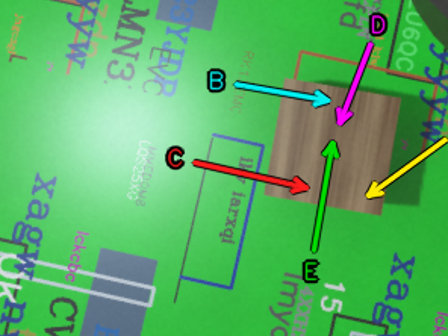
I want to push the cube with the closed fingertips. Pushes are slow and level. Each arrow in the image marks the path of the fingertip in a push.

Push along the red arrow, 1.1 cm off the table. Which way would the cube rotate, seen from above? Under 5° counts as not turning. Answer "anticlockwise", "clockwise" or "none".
anticlockwise
